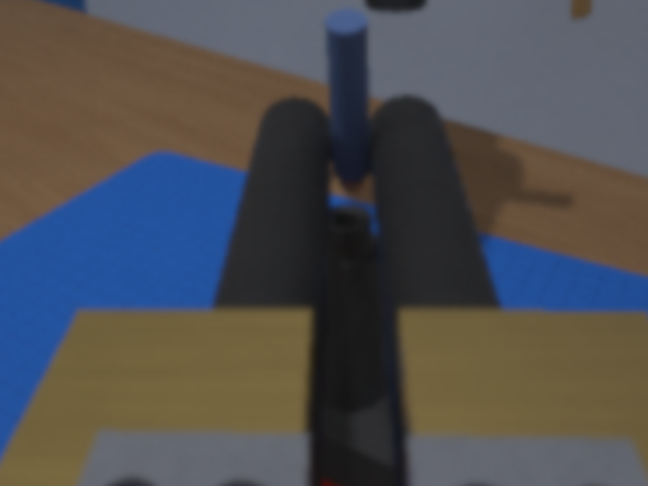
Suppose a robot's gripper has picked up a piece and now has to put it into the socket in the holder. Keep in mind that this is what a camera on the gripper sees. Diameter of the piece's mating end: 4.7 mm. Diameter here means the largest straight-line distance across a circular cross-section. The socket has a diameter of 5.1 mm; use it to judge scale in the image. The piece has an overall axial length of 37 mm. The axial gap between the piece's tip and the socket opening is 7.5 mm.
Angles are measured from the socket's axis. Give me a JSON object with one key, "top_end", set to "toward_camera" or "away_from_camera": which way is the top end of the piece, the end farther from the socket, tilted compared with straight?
{"top_end": "toward_camera"}

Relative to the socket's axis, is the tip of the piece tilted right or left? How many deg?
right, 0.8 degrees

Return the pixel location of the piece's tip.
(352, 188)

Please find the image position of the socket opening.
(345, 218)

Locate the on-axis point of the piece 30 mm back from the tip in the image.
(347, 57)

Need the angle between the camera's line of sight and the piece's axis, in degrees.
43.9 degrees

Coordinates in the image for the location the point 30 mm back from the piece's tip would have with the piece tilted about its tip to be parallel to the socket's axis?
(349, 32)

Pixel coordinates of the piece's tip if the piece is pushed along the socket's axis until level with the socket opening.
(353, 225)

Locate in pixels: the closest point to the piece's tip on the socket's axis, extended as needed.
(344, 182)
